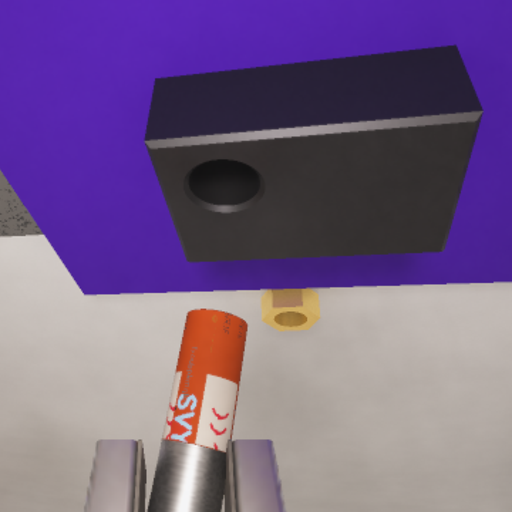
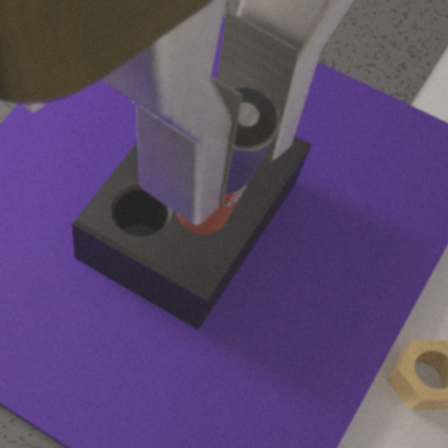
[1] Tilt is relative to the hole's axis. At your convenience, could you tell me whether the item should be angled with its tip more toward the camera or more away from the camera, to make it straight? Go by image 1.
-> Away
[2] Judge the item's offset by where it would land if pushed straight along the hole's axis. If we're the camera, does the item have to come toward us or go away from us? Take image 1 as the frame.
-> toward us
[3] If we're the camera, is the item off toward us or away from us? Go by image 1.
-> away from us
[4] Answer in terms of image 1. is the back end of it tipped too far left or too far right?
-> left
